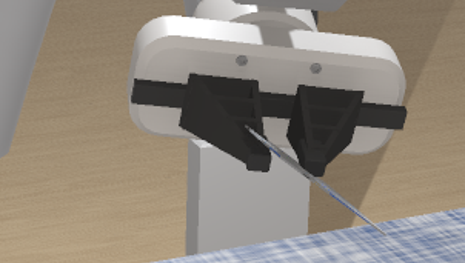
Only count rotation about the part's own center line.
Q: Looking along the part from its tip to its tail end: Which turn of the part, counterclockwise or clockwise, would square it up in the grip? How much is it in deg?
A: Counterclockwise, 30°
